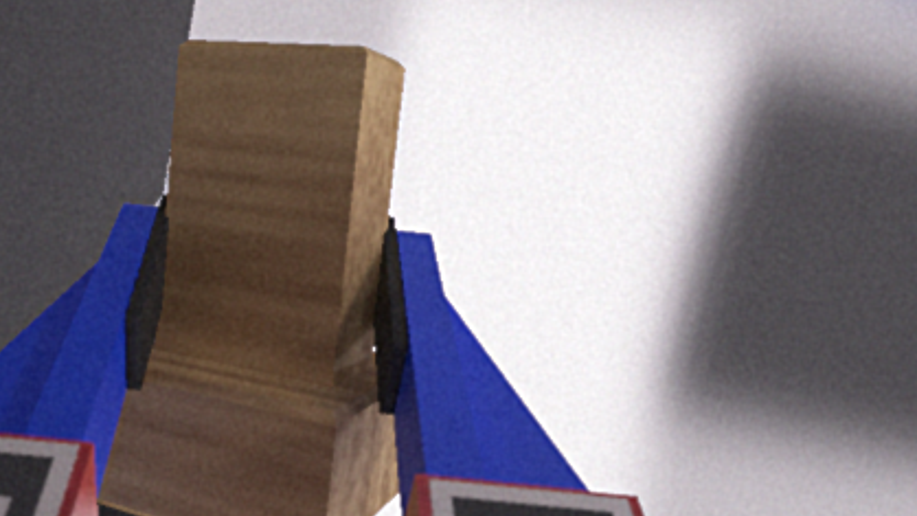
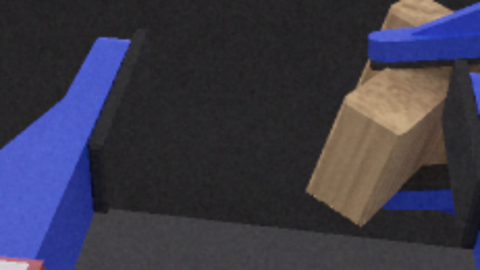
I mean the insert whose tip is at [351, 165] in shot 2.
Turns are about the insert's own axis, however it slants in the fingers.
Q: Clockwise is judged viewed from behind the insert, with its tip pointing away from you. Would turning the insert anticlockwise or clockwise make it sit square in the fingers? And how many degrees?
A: clockwise, 25 deg
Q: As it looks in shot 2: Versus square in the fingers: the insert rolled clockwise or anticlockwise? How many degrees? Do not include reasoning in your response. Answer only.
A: clockwise, 25 deg
